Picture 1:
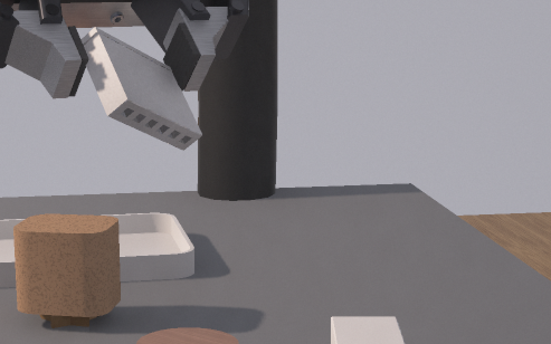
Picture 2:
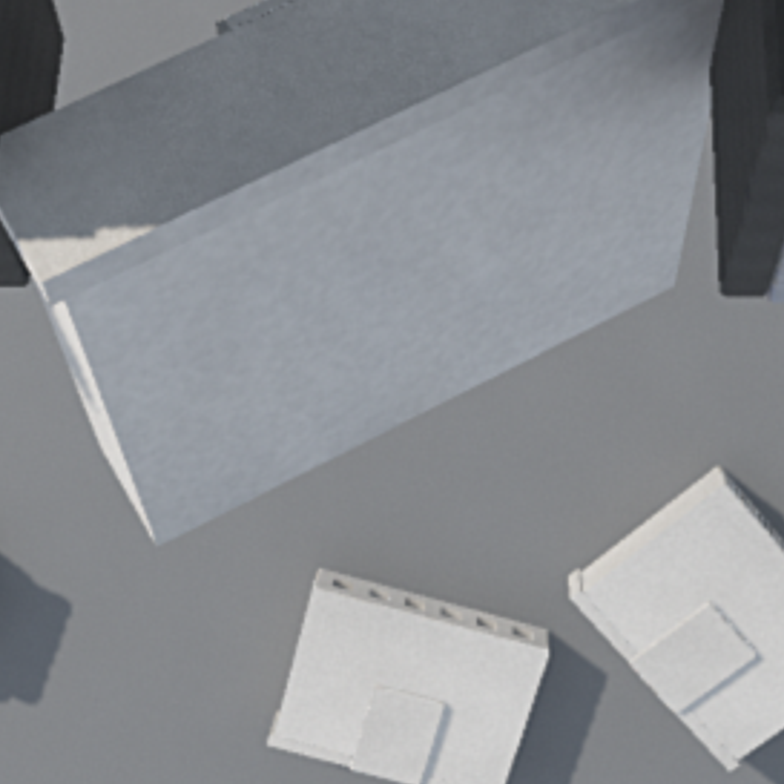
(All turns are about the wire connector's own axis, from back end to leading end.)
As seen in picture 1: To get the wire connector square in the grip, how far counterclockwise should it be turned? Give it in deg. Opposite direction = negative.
31
